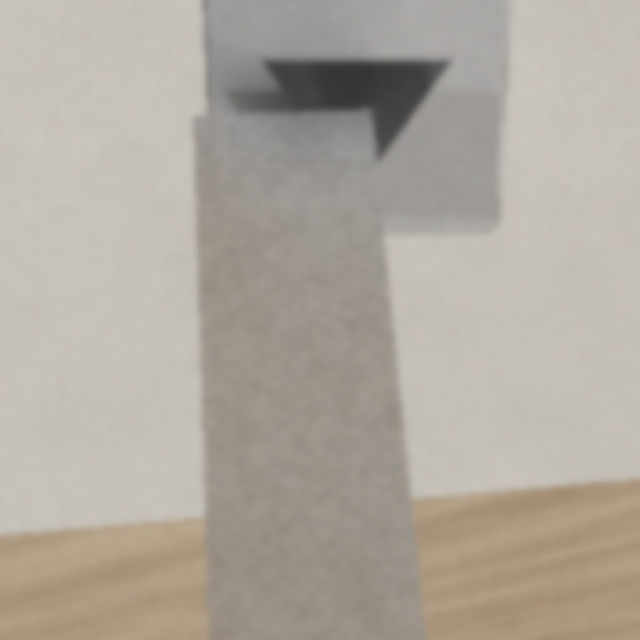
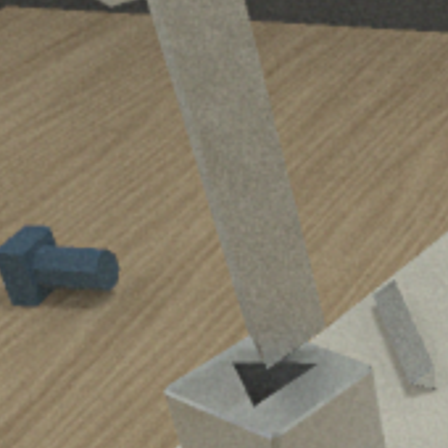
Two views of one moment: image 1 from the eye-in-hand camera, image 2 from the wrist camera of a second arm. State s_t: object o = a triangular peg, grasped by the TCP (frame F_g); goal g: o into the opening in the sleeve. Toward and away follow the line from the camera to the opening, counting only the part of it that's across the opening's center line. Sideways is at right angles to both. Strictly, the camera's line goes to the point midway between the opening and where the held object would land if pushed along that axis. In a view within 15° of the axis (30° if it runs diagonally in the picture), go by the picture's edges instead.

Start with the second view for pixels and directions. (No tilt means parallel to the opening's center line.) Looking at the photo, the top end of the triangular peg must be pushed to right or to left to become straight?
right
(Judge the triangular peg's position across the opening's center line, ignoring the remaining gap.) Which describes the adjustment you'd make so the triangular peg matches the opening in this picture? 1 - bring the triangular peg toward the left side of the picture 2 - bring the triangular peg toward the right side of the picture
1
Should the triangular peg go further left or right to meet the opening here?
left
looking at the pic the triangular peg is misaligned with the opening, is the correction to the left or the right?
to the left
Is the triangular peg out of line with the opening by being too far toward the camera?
No
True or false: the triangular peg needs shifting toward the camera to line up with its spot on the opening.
True
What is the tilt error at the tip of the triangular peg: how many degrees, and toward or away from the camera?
1.8° away from the camera
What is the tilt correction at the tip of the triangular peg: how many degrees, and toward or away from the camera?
1.8° toward the camera
